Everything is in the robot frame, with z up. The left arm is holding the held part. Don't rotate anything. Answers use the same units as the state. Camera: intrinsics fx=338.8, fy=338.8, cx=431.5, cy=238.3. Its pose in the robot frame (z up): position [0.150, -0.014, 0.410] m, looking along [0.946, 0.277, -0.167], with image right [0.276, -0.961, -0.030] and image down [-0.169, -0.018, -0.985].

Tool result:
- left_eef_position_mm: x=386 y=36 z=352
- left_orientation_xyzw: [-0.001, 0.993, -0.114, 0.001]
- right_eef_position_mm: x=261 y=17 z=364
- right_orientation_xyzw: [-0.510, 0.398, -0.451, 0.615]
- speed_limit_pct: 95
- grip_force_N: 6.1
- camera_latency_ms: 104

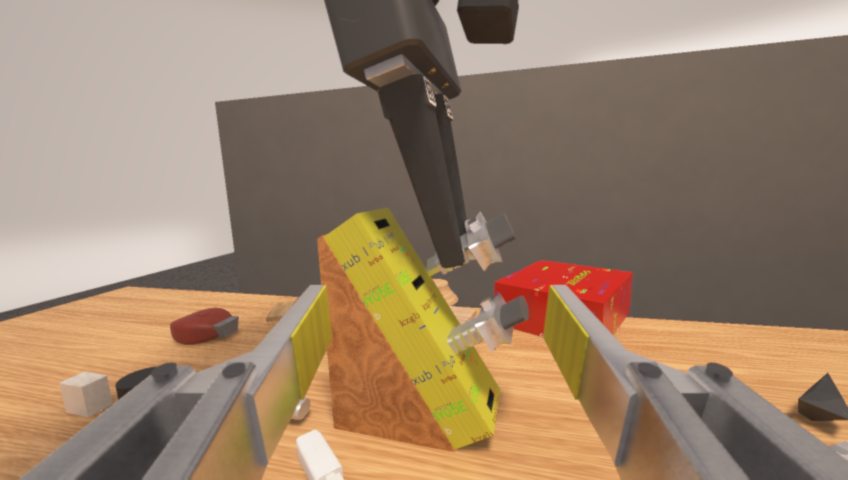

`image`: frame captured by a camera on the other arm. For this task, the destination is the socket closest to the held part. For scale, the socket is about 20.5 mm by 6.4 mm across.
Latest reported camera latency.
104 ms

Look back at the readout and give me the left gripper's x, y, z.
x=386 y=36 z=352
